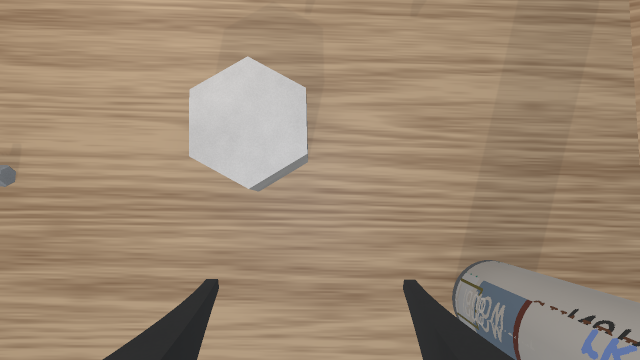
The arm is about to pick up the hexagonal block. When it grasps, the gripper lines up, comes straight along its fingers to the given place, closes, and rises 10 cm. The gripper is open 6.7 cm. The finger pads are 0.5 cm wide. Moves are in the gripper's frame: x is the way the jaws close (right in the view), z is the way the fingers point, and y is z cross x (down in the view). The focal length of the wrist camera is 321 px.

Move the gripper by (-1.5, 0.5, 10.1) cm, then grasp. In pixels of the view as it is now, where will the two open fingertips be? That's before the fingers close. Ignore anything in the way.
(239, 190) and (341, 191)

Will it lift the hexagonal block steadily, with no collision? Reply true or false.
false

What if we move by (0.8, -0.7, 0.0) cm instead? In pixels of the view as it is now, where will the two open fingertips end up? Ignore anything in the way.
(238, 265) and (426, 266)

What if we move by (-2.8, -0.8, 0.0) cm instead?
(136, 263) and (328, 263)

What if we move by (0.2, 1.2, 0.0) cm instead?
(226, 309) and (404, 309)
